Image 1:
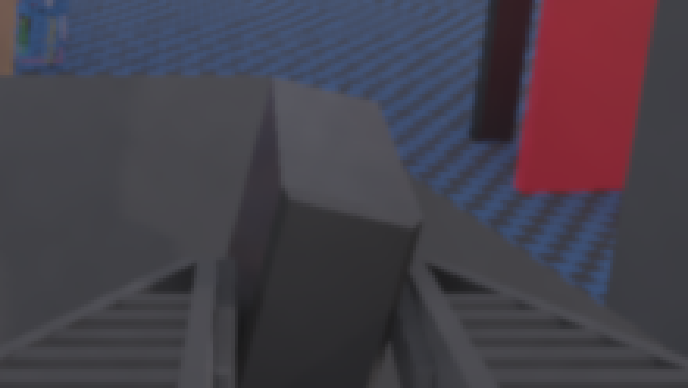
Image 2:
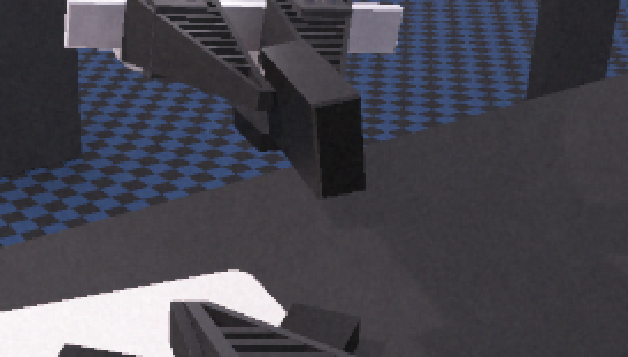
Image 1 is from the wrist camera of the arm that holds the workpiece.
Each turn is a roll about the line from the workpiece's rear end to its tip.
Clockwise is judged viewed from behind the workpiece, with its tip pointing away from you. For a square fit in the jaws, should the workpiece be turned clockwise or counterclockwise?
Counterclockwise
